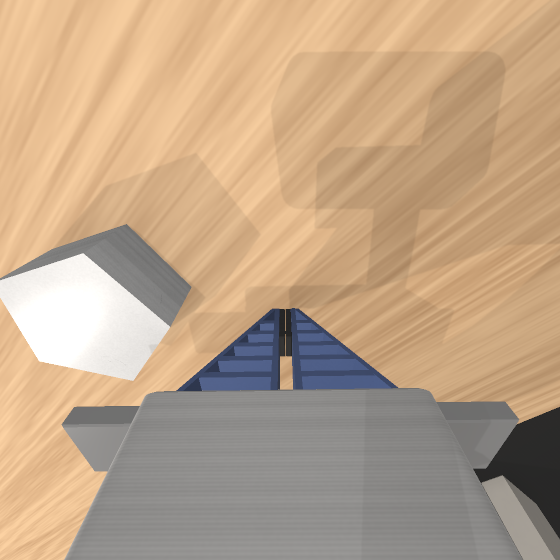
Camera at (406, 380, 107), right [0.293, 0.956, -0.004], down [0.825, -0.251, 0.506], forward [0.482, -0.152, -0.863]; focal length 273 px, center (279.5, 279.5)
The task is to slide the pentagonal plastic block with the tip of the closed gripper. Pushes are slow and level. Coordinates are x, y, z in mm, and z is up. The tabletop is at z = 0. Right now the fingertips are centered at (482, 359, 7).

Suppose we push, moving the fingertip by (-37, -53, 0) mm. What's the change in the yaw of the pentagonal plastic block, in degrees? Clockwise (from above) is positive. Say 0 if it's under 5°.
-26

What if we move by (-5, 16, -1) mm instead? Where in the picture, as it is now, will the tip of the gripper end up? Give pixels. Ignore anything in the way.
(316, 300)

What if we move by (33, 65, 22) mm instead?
(457, 376)

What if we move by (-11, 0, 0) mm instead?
(277, 298)

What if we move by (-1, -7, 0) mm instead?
(271, 319)
